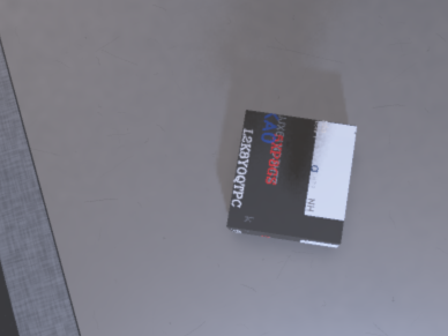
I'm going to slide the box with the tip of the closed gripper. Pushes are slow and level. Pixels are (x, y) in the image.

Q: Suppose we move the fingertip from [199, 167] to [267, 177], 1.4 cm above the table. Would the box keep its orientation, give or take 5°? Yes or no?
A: Yes
